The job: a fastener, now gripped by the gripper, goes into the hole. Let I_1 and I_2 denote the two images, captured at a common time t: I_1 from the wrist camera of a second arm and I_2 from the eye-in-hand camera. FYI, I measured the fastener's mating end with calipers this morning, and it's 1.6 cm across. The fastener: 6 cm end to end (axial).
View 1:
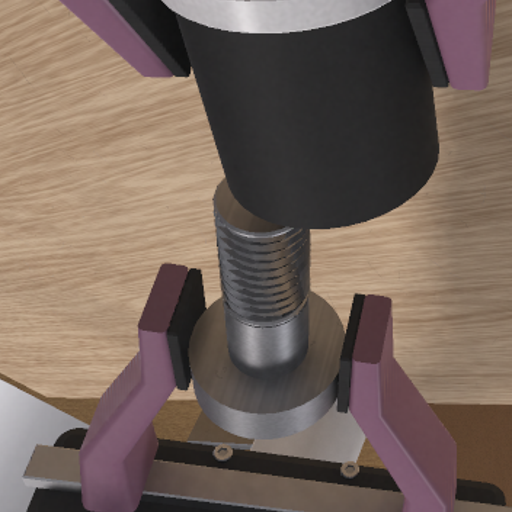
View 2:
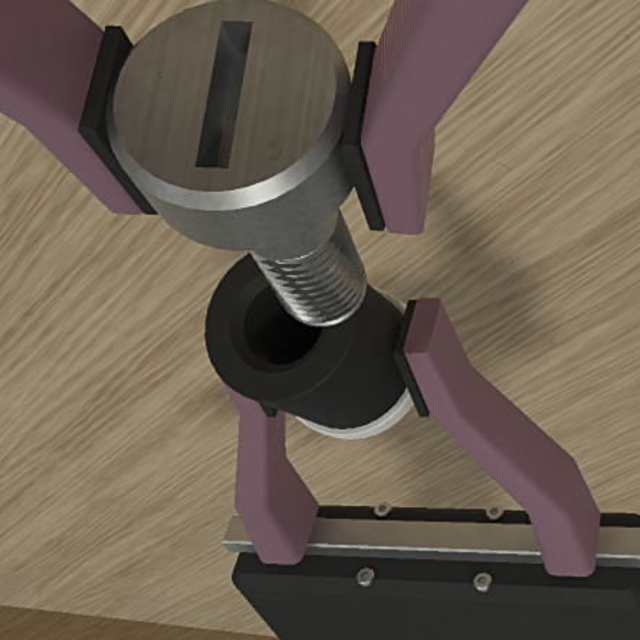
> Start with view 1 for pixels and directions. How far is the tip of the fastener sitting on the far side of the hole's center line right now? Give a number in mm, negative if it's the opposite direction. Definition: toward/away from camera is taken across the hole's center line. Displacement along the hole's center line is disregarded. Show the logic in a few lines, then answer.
View 1: leading end at [262, 197], hole at [334, 157]
View 2: leading end at [324, 287], hole at [278, 319]
Let g be the gap along the axis, d the offset away from view 1's camera, and s the offset to the right in view 1
s ≈ -12.3 mm
In view 1 it looks 4.2 mm out along the axis: 0.77 g - 0.63 d - 0.03 s = 4.2
In view 2 it looks -9.0 mm across the axis (down is positive): -1.0 d + 0.07 s = -9.0
Solving: g = 11.6 mm, d = 8.1 mm
Answer: 8.1
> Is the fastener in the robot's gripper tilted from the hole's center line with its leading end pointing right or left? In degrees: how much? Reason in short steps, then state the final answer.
Leading end at [262, 197]
50 mm back along its center line: [269, 351]
If it were straight, that would be at [313, 381]
The difference has a component of 37.6 px left
At about 5.2 px/mm, that's 37.6 / 5.2 = 7.2 mm
Its back end leans asin(7.2 / 50) = 8° that way, so its leading end points right
Answer: 8° right
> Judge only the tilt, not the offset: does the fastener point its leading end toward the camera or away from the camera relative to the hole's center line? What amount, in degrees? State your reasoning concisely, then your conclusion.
Leading end at [262, 197]
50 mm back along its center line: [269, 351]
If it were straight, that would be at [313, 381]
The difference has a component of 35.9 px away from the camera
At about 3.85 px/mm, that's 35.9 / 3.85 = 9.3 mm
Its back end leans asin(9.3 / 50) = 11° that way, so its leading end points toward the camera
Answer: 11° toward
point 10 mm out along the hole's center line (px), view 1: [344, 204]
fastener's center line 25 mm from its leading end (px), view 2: [291, 223]
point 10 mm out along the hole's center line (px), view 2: [253, 305]
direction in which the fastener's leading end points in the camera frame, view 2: [0.03, 0.32, 0.95]
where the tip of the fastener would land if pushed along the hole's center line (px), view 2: [349, 305]
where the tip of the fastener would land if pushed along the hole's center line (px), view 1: [246, 143]
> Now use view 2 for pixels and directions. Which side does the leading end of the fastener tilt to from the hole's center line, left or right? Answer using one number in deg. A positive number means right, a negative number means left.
-12
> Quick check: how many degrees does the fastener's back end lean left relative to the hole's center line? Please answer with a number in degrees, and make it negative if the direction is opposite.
-12
